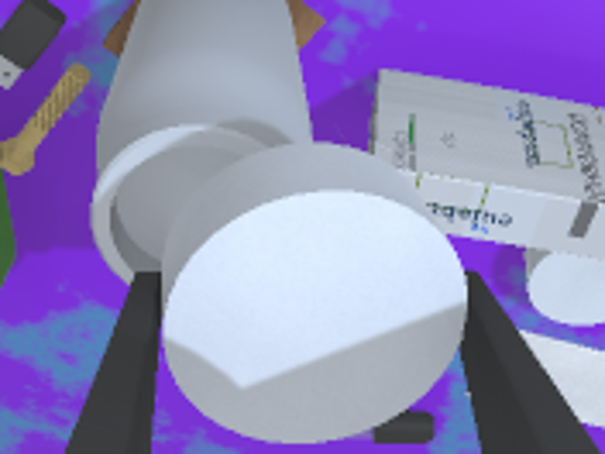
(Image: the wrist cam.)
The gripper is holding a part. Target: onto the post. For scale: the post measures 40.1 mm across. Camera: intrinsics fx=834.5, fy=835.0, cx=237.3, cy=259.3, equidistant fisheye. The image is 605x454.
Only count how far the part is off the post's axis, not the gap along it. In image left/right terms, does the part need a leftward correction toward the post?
Yes
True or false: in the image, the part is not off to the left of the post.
True
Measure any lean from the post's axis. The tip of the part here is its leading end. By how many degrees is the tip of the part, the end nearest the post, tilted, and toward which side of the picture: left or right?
5° to the left
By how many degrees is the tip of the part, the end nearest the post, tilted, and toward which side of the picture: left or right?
5° to the left
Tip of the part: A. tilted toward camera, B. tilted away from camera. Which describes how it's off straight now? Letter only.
B
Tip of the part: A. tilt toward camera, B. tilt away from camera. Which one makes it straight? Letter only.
A
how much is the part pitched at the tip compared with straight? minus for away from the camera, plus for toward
-3°
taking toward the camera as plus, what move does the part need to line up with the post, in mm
-4 mm
